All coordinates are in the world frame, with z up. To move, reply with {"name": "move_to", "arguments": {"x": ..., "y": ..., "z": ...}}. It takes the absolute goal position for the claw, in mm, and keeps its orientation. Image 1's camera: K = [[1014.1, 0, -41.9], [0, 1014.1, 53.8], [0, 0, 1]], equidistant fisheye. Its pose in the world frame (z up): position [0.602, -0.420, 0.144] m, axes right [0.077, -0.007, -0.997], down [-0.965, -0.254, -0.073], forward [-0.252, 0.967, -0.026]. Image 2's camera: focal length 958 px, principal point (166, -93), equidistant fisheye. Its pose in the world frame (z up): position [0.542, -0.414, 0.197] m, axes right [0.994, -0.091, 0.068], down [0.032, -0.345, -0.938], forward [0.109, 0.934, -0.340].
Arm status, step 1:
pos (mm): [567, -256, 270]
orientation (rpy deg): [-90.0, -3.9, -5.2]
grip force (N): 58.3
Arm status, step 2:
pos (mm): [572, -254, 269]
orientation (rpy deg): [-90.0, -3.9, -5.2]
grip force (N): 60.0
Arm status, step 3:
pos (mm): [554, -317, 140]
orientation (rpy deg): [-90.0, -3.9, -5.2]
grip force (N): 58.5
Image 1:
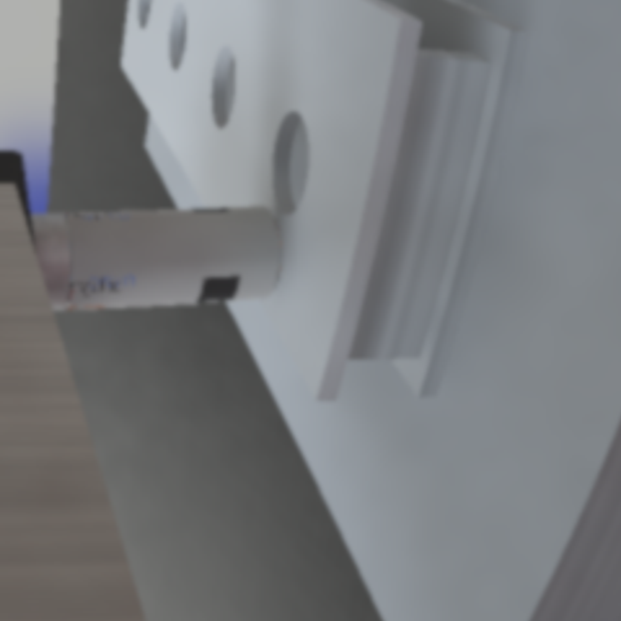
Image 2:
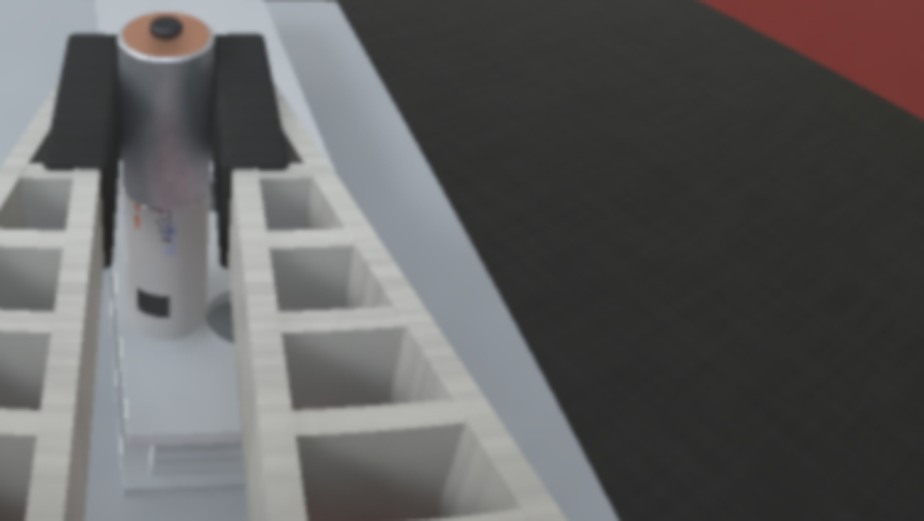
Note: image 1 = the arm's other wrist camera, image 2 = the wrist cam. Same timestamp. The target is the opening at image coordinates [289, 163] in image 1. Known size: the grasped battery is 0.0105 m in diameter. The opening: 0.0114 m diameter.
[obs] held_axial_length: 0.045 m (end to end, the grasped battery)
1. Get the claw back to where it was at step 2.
{"name": "move_to", "arguments": {"x": 572, "y": -254, "z": 269}}
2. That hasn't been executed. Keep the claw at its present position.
{"name": "move_to", "arguments": {"x": 554, "y": -317, "z": 140}}
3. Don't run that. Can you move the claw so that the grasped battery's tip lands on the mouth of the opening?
{"name": "move_to", "arguments": {"x": 565, "y": -318, "z": 139}}
